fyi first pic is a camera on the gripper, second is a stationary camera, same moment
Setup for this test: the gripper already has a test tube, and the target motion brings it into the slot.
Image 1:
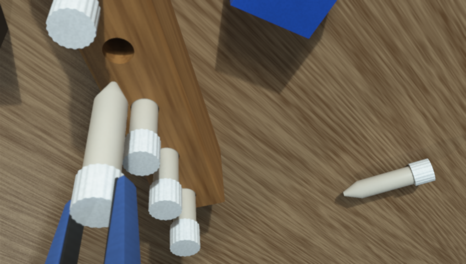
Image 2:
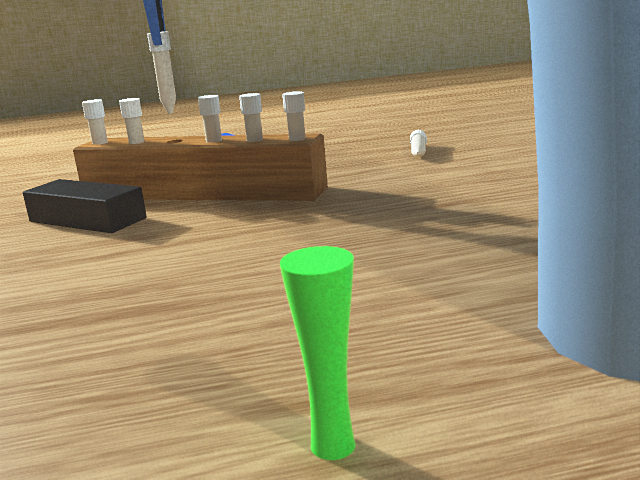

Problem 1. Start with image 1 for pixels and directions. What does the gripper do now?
It's lined up and straight, so slide it straight in.
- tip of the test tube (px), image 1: (113, 84)
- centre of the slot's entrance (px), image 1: (118, 51)
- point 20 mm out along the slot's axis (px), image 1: (113, 87)
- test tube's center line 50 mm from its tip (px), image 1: (96, 211)
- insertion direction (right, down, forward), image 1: [-0.08, -0.70, 0.71]
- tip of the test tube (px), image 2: (170, 113)
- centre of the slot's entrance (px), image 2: (174, 141)
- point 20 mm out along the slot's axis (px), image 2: (169, 111)
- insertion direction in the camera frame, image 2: [0.08, 0.93, 0.35]
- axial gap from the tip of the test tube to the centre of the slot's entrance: 18.4 mm
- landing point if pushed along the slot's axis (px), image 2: (174, 141)
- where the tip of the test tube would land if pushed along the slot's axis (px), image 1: (118, 51)
